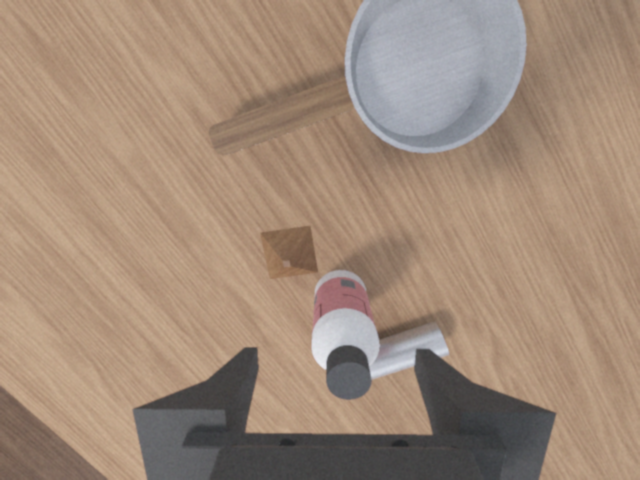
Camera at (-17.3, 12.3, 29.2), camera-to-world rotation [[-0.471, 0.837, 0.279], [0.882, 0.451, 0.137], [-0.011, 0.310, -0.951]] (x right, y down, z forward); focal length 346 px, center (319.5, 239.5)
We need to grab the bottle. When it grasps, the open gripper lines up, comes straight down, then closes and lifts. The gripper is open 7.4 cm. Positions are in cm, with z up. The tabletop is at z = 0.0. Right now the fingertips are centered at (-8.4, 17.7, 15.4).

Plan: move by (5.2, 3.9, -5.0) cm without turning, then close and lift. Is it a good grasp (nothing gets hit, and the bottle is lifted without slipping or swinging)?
No.

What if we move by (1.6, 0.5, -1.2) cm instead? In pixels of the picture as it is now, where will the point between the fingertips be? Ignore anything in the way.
(329, 370)

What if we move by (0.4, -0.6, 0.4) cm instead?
(321, 364)
